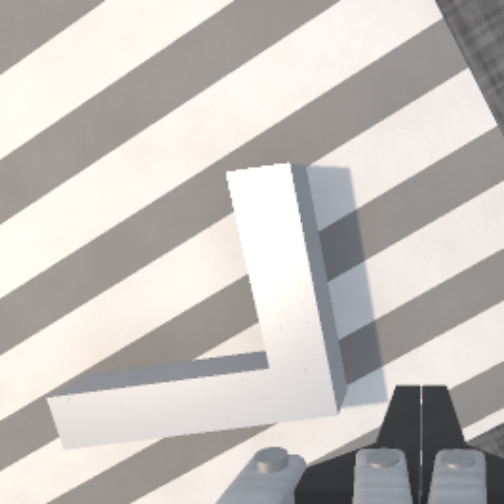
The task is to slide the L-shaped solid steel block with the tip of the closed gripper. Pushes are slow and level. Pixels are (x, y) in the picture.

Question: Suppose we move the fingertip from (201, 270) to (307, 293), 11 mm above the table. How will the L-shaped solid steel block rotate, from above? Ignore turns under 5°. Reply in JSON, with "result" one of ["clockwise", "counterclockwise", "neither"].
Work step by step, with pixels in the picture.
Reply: In the picture, it goes mostly right.
The center of mass is at (237, 344).
The push's line passes above the center of mass.
Pushing right, above the center of mass, turns it clockwise.
Answer: {"result": "clockwise"}
